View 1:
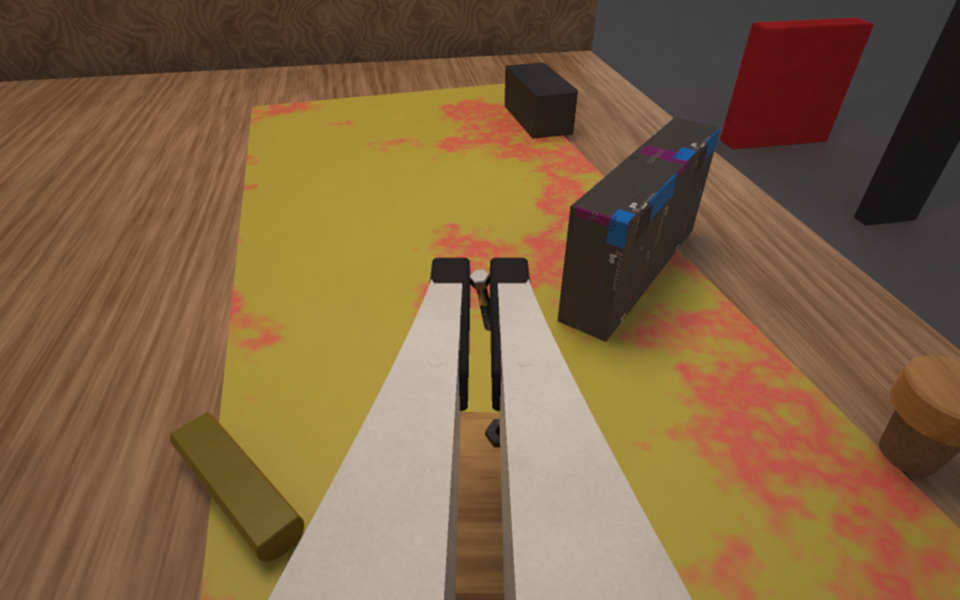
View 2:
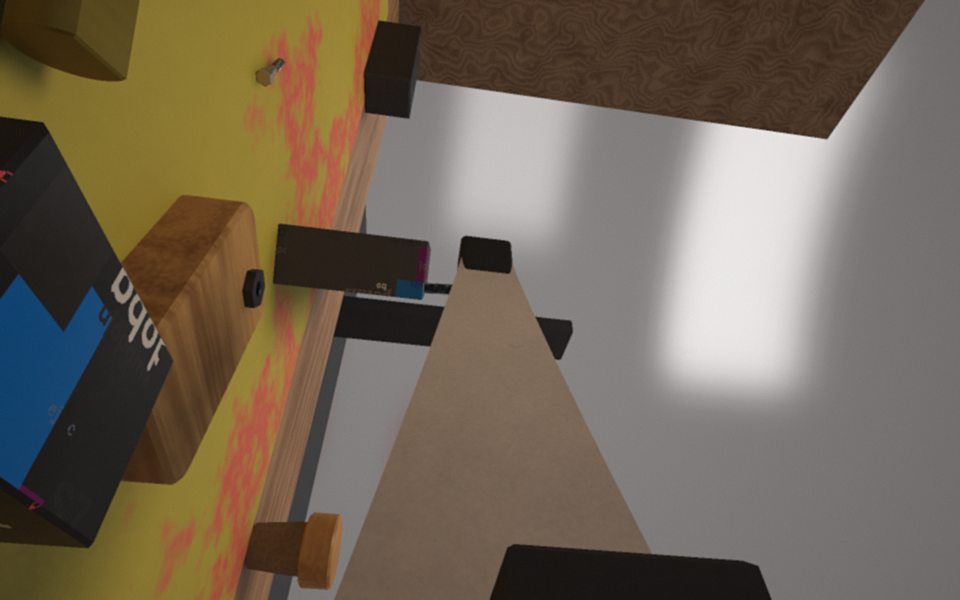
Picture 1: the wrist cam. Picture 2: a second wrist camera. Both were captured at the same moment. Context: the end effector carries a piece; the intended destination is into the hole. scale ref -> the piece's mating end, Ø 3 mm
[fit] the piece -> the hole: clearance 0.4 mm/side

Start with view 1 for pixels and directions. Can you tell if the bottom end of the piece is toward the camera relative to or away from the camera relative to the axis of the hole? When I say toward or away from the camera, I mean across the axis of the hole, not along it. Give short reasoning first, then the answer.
View 1: tip at [489, 327], hole at [502, 430]
View 2: tip at [424, 287], hole at [258, 288]
Let g be the gap along the axis, d the offset away from view 1's camera, and s the offset to the right in view 1
s ≈ -4.5 mm
In view 1 it looks 27.5 mm out along the axis: 0.62 g + 0.78 d + 0.02 s = 27.5
In view 2 it looks 39.7 mm out along the axis: 0.96 g + 0.23 d + 0.17 s = 39.7
Solving: g = 41.6 mm, d = 2.3 mm
Answer: Away
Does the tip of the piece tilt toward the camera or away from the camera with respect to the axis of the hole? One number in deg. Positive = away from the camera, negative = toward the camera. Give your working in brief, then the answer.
Tip at [489, 327]
10 mm back along its center line: [484, 302]
If it were straight, that would be at [490, 298]
The difference has a component of 2.7 px toward the camera
At about 2.37 px/mm, that's 2.7 / 2.37 = 1.1 mm
Its back end leans asin(1.1 / 10) = 6° that way, so its tip points away from the camera
Answer: +6
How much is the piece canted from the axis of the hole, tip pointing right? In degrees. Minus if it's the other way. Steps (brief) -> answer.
Tip at [489, 327]
10 mm back along its center line: [484, 302]
If it were straight, that would be at [490, 298]
The difference has a component of 5.4 px left
At about 3.8 px/mm, that's 5.4 / 3.8 = 1.4 mm
Its back end leans asin(1.4 / 10) = 8° that way, so its tip points right
Answer: +8
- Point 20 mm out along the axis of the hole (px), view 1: [503, 387]
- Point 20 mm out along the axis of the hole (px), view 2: [338, 297]
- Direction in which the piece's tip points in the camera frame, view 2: [-0.99, -0.06, 0.09]
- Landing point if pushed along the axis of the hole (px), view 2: [260, 269]
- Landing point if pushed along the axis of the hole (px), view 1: [488, 424]
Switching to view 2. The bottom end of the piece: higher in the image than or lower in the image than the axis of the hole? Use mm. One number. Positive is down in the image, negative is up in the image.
-4.9
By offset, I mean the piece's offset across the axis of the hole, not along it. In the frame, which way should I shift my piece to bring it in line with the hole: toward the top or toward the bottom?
bottom
